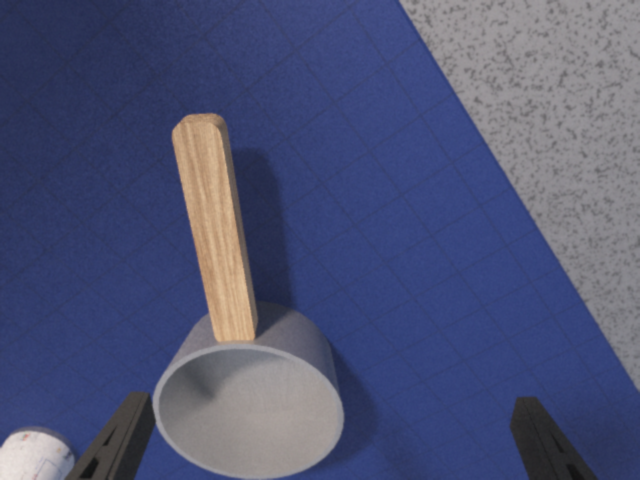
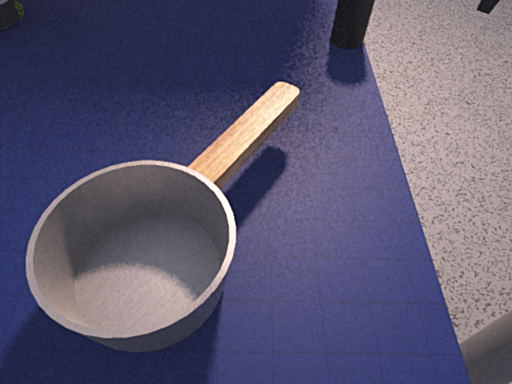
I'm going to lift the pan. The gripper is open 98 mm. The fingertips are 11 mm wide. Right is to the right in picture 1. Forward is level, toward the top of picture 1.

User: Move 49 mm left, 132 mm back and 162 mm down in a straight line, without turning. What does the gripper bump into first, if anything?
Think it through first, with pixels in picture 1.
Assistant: Path of the gripper's tip: (331, 409) to (258, 362)
Height above the table: 163 mm to 2 mm
After 151 mm, a finger hits the pan at (181, 365).
Answer: The pan
